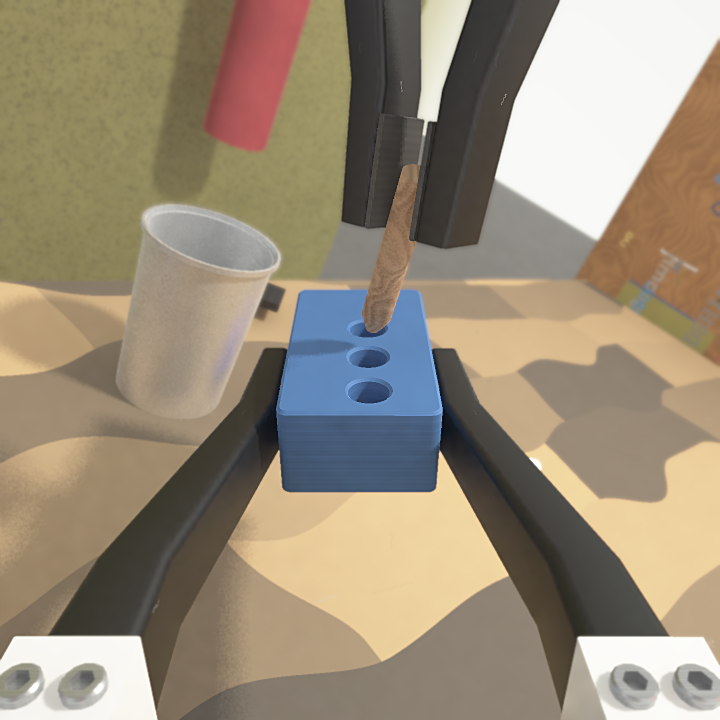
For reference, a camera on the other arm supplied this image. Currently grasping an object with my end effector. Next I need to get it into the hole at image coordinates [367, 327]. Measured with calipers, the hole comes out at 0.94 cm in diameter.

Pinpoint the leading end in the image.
[372, 328]

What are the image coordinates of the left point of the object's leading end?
[365, 327]

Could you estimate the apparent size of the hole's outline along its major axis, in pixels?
35 px

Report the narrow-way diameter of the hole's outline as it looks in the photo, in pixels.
16 px

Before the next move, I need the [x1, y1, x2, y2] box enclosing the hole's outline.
[349, 319, 385, 336]

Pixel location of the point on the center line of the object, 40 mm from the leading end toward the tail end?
[415, 186]

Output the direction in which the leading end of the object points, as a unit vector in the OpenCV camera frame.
[-0.21, 0.69, 0.69]

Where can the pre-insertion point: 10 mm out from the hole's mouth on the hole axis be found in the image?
[367, 293]

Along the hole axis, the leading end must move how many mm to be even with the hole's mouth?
5 mm

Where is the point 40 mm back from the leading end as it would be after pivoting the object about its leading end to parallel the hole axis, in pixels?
[374, 163]

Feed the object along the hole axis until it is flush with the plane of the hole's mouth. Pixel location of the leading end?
[372, 345]

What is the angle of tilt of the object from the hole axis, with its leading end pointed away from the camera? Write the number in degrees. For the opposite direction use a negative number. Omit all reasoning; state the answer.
14

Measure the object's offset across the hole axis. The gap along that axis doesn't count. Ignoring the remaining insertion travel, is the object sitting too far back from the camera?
No.

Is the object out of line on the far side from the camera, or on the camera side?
On the camera side, 10 mm.
